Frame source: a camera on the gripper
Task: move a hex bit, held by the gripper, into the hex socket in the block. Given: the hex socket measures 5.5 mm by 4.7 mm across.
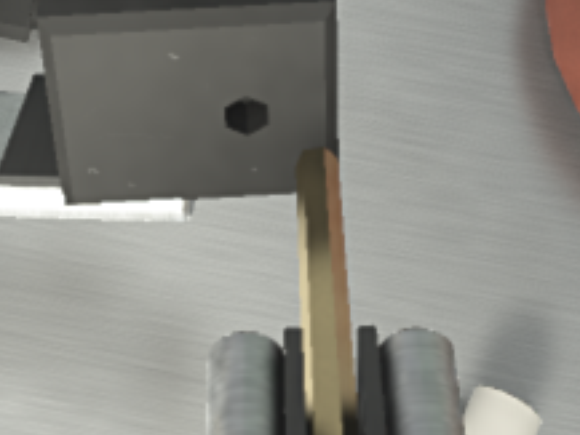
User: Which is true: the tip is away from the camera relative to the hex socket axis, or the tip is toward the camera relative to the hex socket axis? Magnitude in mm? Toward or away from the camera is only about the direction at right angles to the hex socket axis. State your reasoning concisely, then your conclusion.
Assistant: Tip at (316, 160), hex socket at (246, 116)
Gap along the axis ≈ 0.2 mm
Pushed straight in, it lands at (316, 159)
Its miss has a component of 49.1 px away from the camera
Scale that way ≈ 7.11 px/mm
Offset = 49.1 / 7.11 = 6.9 mm
So: 6.9 mm away

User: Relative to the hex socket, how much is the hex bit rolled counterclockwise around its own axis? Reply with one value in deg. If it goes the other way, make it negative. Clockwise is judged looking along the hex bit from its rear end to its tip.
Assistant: -20

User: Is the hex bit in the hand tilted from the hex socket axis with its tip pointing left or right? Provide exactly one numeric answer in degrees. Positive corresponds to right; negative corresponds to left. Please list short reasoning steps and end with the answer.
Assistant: Tip at (316, 160)
30 mm back along its center line: (329, 383)
If it were straight, that would be at (343, 378)
The difference has a component of 14.8 px left
At about 10.96 px/mm, that's 14.8 / 10.96 = 1.4 mm
Its rear end leans asin(1.4 / 30) = 3° that way, so its tip points right
So: +3
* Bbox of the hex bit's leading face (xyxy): [296, 145, 337, 176]
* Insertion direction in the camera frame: [-0.03, -0.48, 0.88]
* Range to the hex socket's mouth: 14.5 cm
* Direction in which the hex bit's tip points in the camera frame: [0.01, -0.50, 0.86]
